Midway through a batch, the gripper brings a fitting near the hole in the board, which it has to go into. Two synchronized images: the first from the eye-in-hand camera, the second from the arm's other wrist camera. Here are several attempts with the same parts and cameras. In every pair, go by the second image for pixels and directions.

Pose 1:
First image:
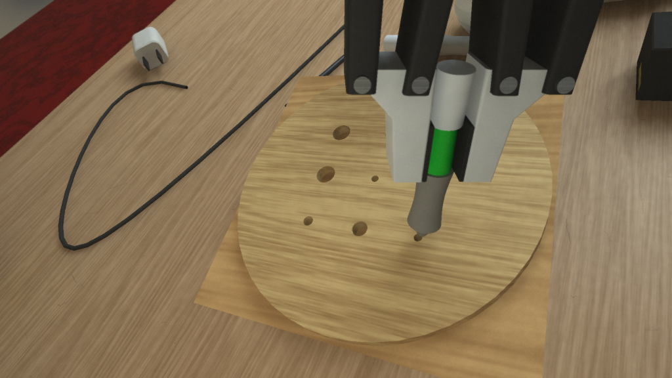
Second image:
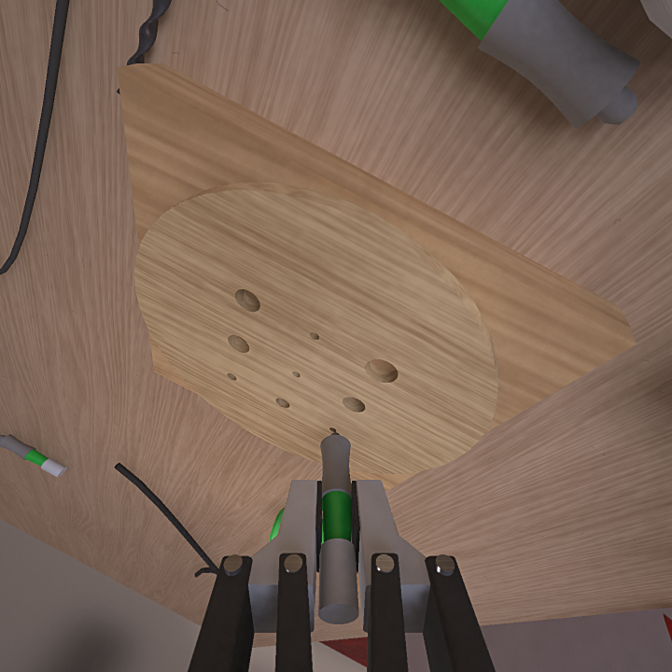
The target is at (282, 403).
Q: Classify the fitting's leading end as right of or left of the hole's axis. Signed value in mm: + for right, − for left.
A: 26.3
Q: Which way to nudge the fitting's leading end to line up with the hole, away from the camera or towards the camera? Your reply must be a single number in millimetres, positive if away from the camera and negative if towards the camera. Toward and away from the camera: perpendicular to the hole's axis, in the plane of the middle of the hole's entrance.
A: -0.7

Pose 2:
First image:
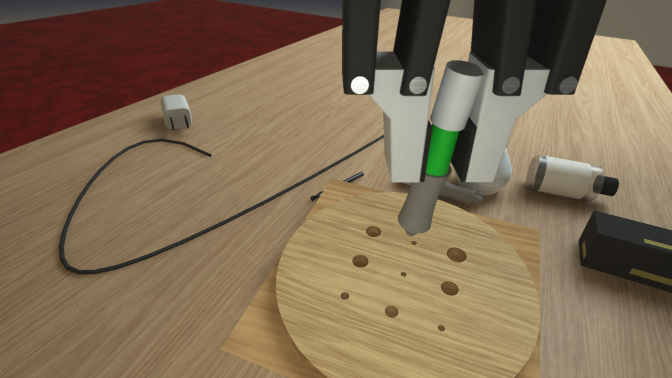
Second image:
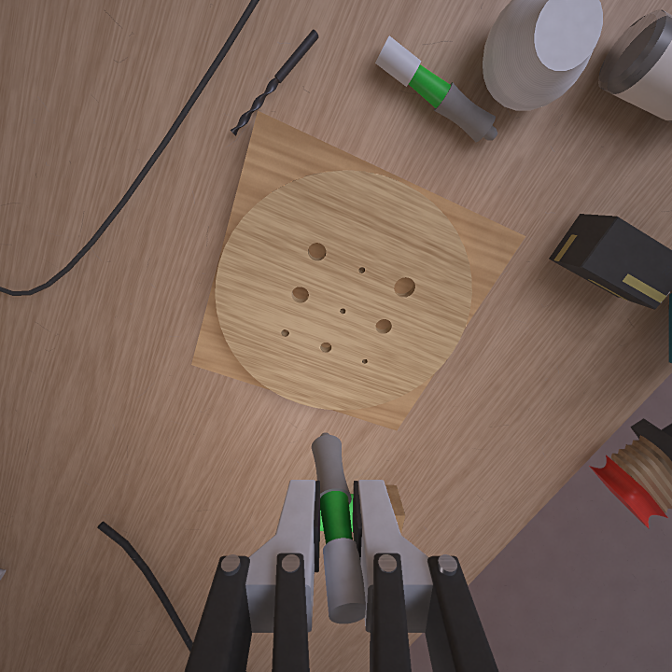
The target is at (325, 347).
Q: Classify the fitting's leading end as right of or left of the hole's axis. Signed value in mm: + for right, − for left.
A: 0.4
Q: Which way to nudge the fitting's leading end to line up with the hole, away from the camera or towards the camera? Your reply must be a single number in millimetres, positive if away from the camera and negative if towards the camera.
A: -6.9

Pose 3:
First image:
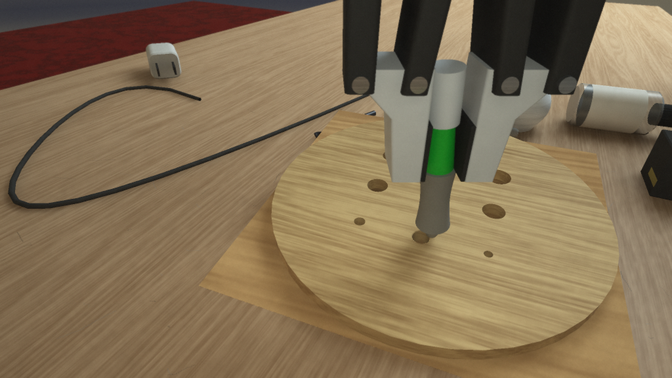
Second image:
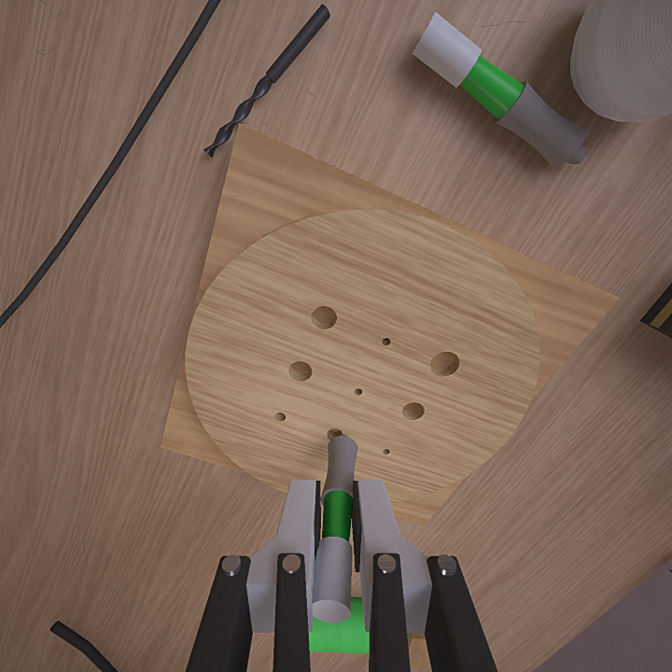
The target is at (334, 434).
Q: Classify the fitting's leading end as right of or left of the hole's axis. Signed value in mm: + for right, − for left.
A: 3.8
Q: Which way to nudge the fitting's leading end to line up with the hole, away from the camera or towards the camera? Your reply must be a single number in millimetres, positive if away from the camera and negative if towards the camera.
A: -0.2

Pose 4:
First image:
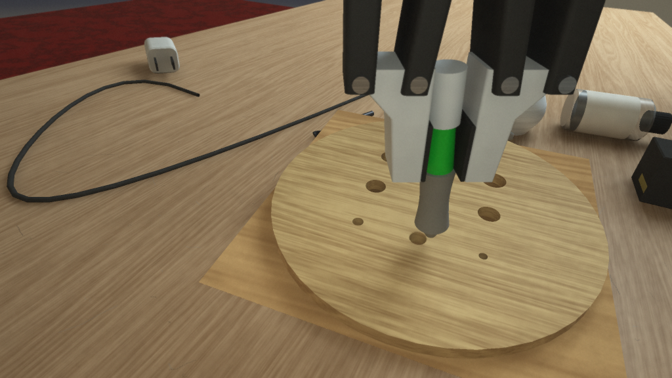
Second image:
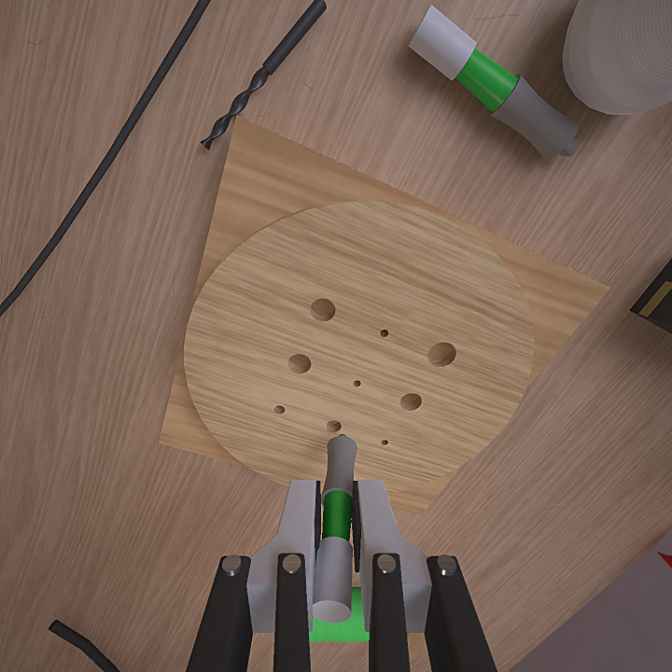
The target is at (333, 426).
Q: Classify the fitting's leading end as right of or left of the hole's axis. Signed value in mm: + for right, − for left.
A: 3.8
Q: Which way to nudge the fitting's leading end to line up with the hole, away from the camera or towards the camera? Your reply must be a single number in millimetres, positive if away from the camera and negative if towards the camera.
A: -2.2
